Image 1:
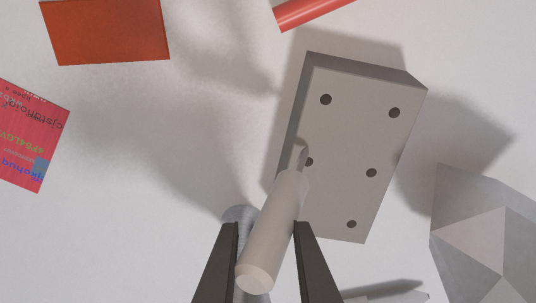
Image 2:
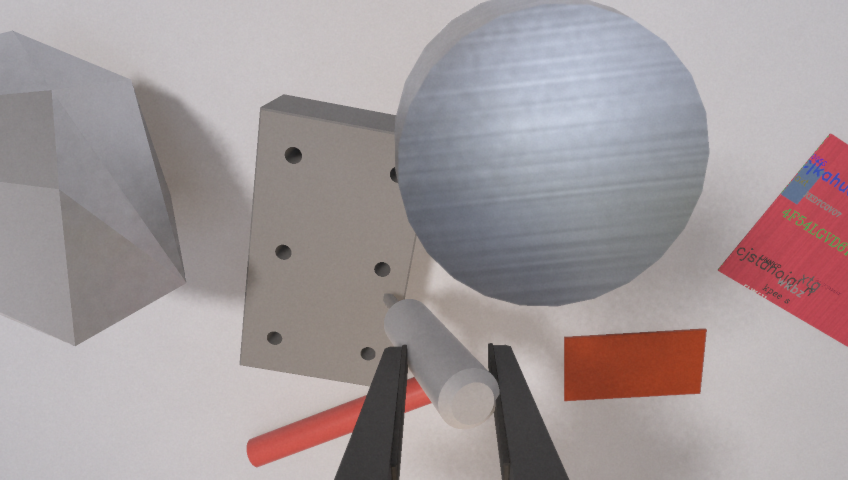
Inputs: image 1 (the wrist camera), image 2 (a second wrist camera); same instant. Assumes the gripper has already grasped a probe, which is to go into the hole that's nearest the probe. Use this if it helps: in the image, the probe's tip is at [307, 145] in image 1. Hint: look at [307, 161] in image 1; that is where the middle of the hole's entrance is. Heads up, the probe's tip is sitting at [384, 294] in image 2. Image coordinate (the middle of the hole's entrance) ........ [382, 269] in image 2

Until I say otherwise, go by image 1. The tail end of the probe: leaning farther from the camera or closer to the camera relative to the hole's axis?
farther

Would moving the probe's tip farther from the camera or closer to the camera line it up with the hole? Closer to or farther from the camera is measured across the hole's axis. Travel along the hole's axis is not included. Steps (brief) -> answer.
Image 1: tip at [307, 145], hole at [307, 161]
Image 2: tip at [384, 294], hole at [382, 269]
Let g be the gap along the axis, d the offset away from image 1's camera, and s the offset to the right in image 1
s ≈ 1.5 mm
In image 1 it looks -6.7 mm out along the axis: 0.5 g + 0.87 d - 0.01 s = -6.7
In image 2 it looks 7.0 mm out along the axis: 0.42 g - 0.8 d + 0.43 s = 7.0
Solving: g = 0.2 mm, d = -7.8 mm
Final answer: farther

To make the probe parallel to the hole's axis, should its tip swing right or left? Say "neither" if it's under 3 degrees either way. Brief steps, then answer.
Tip at [307, 145]
50 mm back along its center line: [272, 230]
If it were straight, that would be at [325, 218]
The difference has a component of 54.3 px left
At about 3.15 px/mm, that's 54.3 / 3.15 = 17.2 mm
Its tail end leans asin(17.2 / 50) = 20° that way, so its tip points right
Final answer: left
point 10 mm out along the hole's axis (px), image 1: [310, 173]
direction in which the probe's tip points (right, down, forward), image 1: [0.30, -0.56, 0.77]
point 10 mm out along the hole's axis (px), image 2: [379, 284]
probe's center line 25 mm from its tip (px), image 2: [407, 321]
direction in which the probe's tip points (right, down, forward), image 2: [-0.30, -0.20, 0.93]
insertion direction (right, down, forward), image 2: [0.02, -0.36, 0.93]
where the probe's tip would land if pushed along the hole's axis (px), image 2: [384, 293]
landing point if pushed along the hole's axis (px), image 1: [307, 145]

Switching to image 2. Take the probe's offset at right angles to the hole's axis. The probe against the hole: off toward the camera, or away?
away

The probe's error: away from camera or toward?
Away from the camera.
